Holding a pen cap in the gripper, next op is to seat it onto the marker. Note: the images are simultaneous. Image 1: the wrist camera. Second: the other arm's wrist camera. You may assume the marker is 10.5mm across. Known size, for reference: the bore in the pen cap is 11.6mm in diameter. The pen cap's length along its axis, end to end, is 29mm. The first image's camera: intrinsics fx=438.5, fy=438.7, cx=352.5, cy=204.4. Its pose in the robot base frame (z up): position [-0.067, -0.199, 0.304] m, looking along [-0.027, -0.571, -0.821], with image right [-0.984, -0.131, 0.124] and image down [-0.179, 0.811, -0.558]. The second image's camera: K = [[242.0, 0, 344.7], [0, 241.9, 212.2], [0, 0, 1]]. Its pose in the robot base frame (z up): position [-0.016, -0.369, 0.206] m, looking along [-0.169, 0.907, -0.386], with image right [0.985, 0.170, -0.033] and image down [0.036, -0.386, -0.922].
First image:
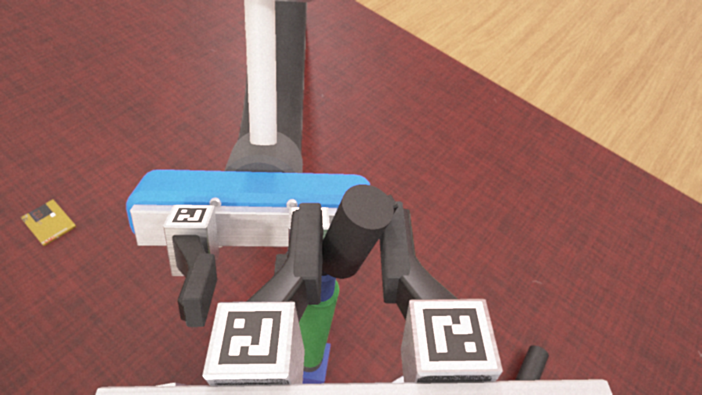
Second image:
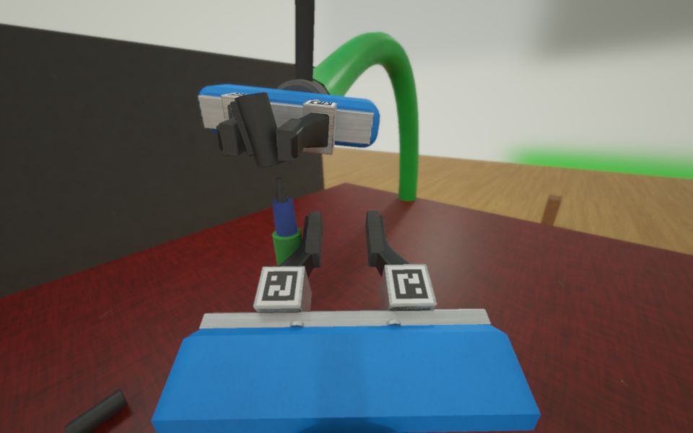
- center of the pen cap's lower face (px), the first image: (339, 258)
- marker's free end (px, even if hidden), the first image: (325, 253)
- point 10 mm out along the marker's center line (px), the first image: (328, 238)
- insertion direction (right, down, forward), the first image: [-0.12, 0.56, 0.82]
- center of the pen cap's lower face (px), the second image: (272, 163)
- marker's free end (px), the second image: (279, 178)
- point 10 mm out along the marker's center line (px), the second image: (276, 156)
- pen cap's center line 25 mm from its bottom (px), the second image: (254, 106)
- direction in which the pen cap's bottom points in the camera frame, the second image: [0.19, 0.90, 0.39]
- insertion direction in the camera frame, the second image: [0.03, 0.92, 0.39]
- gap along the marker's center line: 5.9 mm
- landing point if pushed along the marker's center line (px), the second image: (274, 176)
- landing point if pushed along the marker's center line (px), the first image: (337, 267)

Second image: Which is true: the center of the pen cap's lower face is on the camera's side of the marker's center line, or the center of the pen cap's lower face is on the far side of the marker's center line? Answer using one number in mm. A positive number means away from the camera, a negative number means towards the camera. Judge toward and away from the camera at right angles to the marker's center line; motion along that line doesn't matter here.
+5.5

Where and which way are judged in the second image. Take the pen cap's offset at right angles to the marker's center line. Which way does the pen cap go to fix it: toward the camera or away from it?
Toward the camera, 5.5 mm.

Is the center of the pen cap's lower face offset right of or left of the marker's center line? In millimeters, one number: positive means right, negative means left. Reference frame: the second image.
-2.2

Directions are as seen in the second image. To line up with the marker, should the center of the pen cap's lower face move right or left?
right

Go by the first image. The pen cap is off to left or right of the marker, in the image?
Right
